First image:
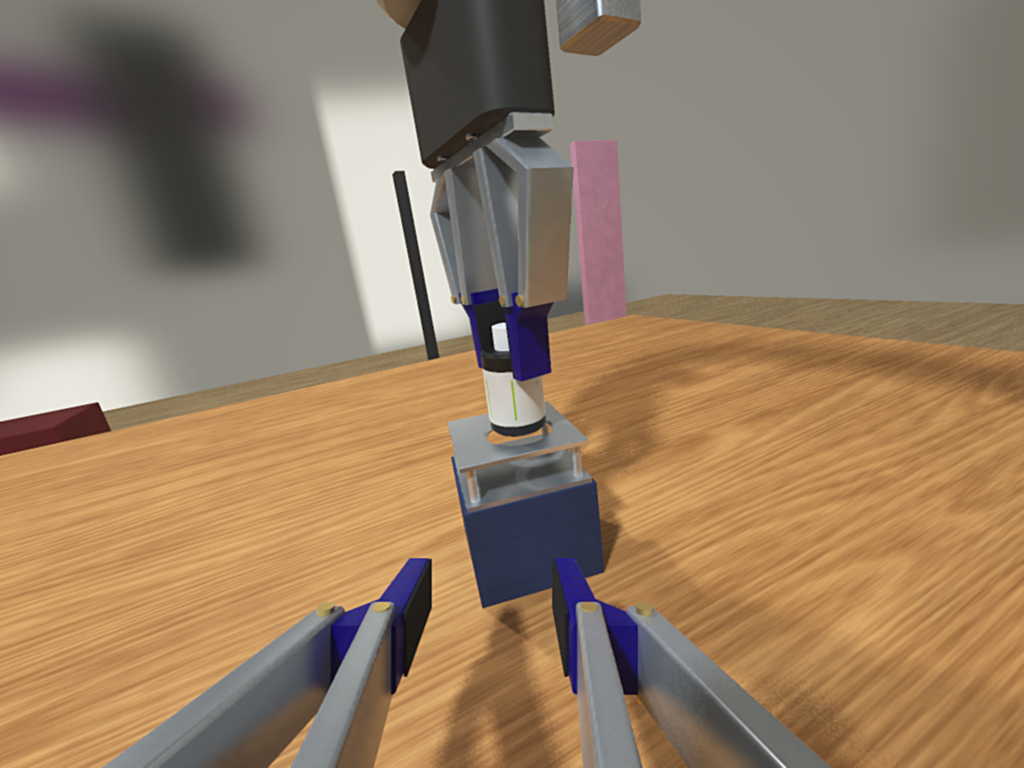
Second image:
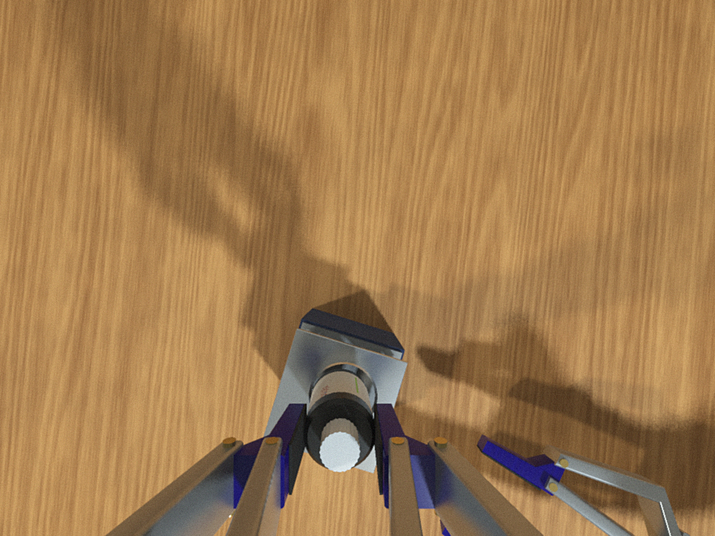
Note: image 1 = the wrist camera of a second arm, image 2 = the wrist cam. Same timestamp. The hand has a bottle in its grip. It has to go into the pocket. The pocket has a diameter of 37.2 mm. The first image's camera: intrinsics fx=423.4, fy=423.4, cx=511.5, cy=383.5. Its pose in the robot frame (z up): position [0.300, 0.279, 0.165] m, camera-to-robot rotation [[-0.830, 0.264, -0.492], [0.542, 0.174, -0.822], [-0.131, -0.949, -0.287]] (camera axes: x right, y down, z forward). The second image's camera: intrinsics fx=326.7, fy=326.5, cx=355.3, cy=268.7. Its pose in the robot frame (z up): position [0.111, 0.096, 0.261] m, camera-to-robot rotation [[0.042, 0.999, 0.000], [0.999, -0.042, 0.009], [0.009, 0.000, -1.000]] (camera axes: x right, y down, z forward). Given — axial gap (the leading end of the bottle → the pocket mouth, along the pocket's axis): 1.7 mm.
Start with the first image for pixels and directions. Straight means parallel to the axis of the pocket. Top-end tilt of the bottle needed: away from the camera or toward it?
The top end needs tilting 2° away from the camera.

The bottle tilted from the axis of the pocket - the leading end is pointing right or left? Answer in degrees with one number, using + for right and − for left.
-1
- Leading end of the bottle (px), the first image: [518, 425]
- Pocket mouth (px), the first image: [518, 430]
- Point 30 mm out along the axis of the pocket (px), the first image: [511, 380]
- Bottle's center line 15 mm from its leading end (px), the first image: [515, 401]
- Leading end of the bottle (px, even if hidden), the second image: [340, 395]
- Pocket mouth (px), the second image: [343, 396]
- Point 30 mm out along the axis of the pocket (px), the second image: [341, 420]
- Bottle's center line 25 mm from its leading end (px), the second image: [339, 414]
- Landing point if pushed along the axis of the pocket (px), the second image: [340, 394]
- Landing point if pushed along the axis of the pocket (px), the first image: [519, 428]

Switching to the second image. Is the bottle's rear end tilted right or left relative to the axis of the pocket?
Right

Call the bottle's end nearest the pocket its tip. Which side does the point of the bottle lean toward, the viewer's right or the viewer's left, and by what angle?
The viewer's left, 2°
